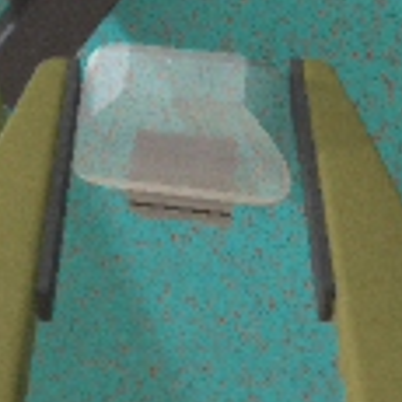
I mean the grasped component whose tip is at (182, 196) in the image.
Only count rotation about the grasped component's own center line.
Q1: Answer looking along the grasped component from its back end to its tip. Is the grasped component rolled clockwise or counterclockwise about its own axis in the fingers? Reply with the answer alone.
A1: clockwise
